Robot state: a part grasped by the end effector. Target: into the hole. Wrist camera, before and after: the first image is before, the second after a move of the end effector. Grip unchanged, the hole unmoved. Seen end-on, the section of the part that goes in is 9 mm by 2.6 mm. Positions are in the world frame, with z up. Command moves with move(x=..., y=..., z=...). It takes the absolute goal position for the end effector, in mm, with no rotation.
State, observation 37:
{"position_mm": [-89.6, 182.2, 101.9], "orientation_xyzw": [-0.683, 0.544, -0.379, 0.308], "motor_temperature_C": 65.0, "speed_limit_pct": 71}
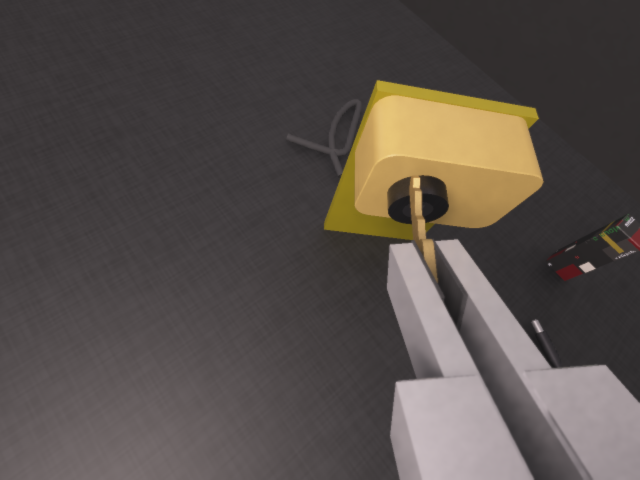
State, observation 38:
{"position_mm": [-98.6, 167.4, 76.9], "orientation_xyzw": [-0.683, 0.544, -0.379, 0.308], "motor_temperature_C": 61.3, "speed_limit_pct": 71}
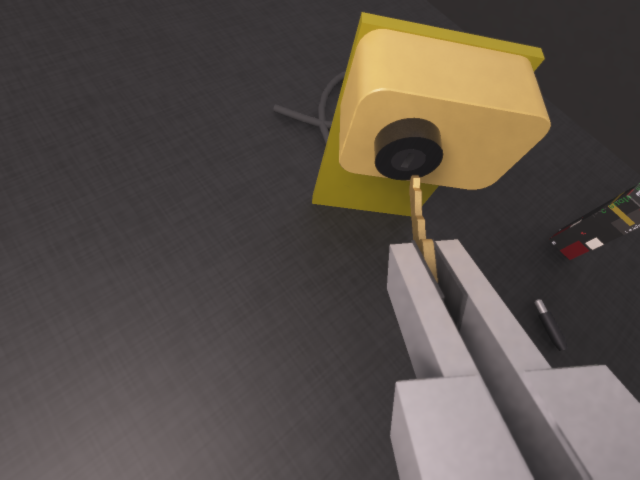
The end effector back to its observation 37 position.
move(x=-89.6, y=182.2, z=101.9)
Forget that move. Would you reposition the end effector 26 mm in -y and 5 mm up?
move(x=-98.6, y=141.4, z=81.9)
